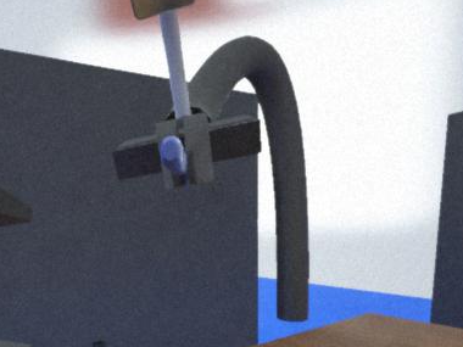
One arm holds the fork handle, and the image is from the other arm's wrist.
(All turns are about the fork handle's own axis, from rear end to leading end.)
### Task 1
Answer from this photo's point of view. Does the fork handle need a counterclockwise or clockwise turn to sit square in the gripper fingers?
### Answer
counterclockwise
